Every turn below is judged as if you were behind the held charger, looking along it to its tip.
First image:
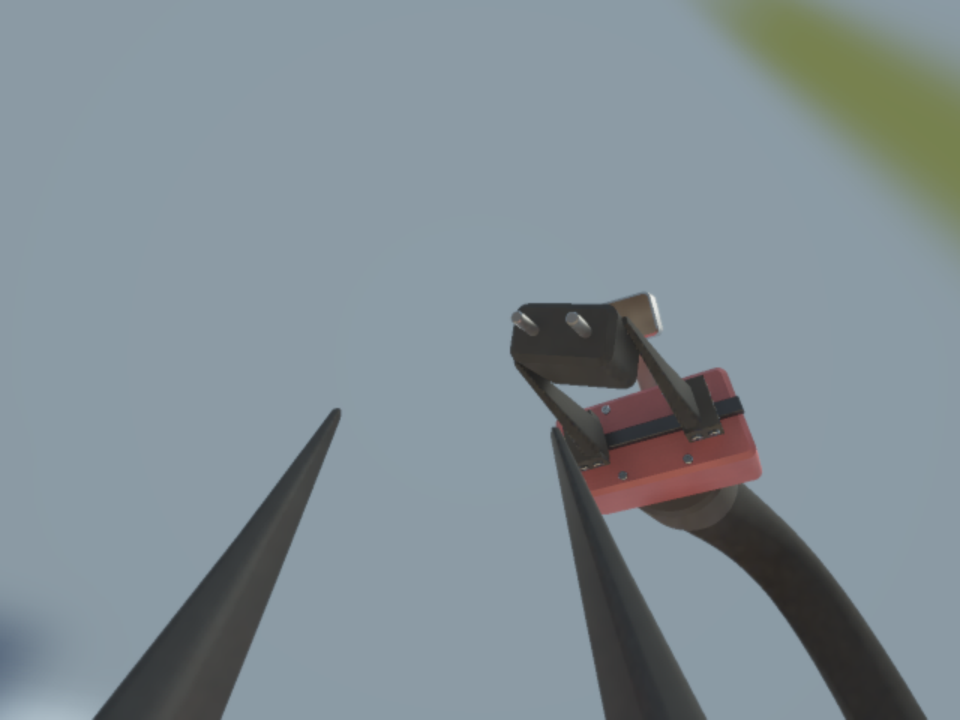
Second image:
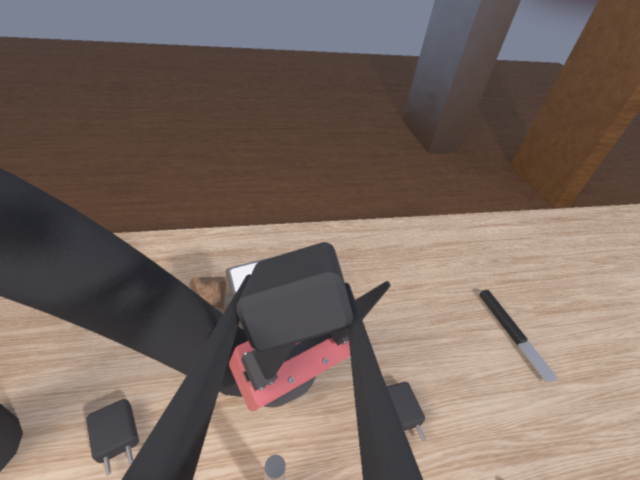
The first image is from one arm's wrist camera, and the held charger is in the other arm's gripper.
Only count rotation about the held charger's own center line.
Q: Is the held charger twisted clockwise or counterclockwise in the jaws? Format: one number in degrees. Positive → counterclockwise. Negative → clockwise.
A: 23

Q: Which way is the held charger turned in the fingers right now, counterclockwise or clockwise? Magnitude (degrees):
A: 23° counterclockwise
